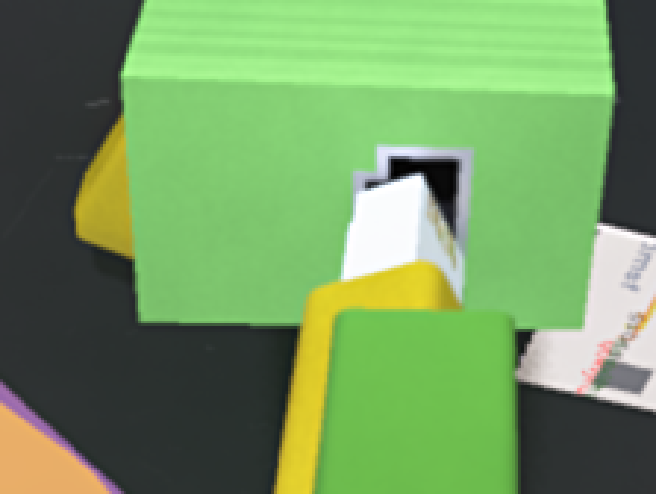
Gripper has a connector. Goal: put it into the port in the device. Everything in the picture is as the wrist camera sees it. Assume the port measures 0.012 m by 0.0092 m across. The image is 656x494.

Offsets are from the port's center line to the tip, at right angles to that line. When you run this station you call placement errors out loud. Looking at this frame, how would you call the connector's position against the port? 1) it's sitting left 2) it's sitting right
1

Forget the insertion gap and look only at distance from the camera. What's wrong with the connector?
Too far from the camera.

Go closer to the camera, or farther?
Closer.

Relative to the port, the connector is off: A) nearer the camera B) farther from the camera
B

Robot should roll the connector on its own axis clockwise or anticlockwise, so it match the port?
clockwise

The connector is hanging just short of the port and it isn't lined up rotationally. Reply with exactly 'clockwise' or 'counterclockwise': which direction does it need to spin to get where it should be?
clockwise

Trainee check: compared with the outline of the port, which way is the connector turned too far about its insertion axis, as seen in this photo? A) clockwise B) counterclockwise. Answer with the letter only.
B
